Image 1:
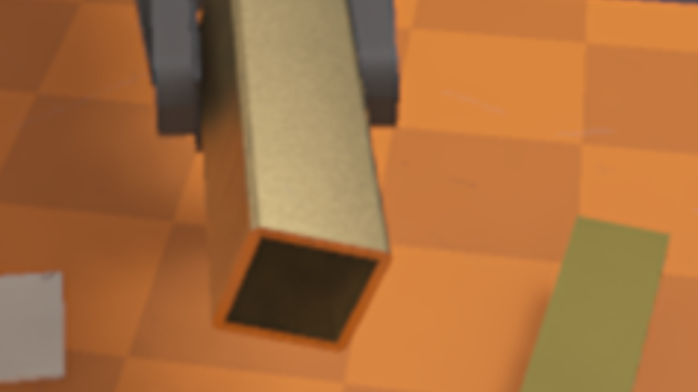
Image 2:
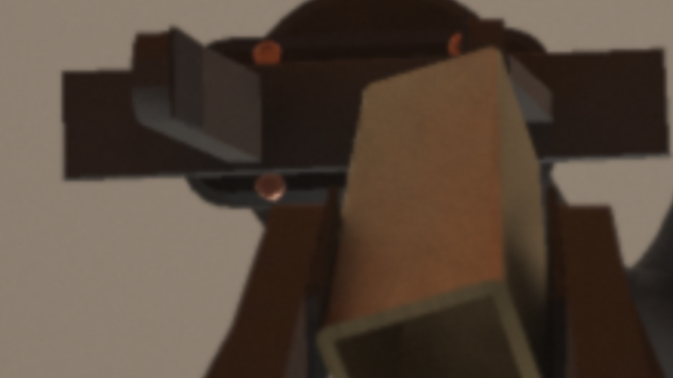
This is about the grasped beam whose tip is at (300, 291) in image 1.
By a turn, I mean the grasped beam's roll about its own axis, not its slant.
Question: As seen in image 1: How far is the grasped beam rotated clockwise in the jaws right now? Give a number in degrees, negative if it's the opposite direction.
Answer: 18
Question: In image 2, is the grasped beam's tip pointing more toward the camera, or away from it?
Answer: away
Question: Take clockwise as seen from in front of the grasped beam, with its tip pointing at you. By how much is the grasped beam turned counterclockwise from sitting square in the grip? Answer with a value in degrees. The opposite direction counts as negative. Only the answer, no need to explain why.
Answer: -18
